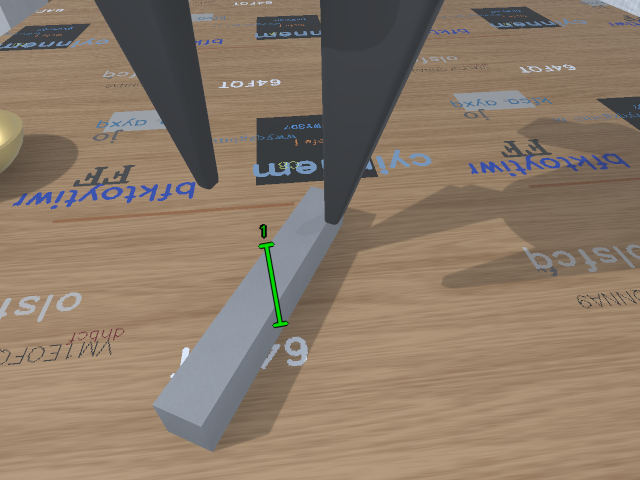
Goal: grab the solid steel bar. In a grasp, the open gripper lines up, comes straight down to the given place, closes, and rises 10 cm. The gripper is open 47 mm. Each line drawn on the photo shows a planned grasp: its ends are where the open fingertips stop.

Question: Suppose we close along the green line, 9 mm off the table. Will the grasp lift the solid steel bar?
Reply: No.

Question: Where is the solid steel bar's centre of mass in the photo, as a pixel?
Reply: [272, 290]
